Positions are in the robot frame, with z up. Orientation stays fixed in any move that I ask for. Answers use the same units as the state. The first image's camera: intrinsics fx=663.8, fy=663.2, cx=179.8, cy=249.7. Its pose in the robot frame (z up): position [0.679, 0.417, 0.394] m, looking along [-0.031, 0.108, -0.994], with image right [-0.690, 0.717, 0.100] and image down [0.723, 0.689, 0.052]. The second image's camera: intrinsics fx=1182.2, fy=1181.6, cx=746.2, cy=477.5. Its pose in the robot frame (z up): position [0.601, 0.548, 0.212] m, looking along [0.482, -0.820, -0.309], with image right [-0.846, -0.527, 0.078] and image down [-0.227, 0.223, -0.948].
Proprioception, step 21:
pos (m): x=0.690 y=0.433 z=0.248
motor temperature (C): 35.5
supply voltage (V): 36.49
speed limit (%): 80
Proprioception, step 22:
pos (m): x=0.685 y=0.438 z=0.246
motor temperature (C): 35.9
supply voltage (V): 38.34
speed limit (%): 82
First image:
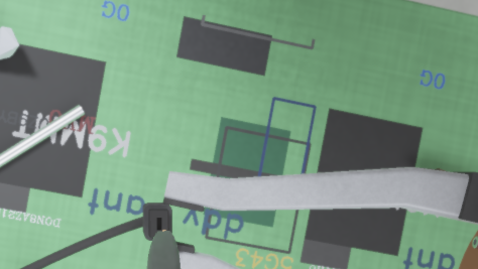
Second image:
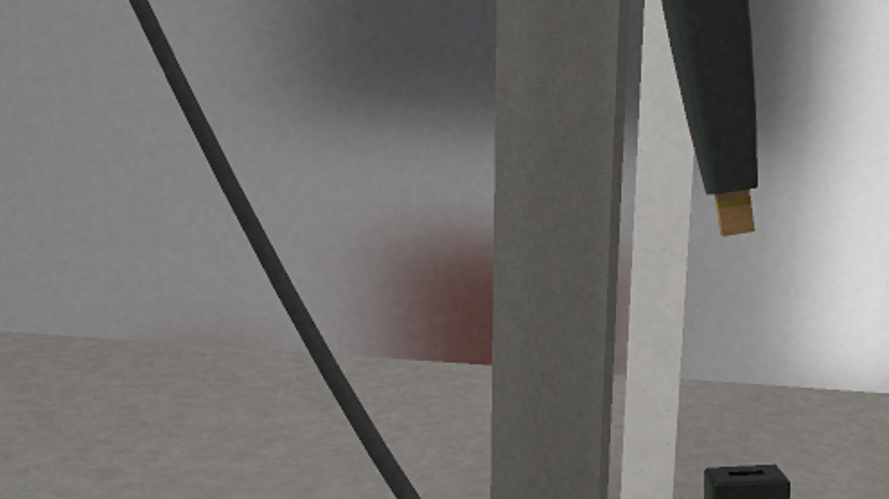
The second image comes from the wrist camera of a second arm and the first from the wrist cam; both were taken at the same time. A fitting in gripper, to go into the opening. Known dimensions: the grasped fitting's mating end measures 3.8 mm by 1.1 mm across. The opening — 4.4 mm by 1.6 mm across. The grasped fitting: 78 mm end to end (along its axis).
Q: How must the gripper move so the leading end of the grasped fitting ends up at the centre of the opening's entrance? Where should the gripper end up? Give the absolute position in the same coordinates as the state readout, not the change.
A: x=0.682 y=0.436 z=0.217
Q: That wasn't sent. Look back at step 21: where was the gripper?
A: x=0.690 y=0.433 z=0.248
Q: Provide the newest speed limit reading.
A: 82%
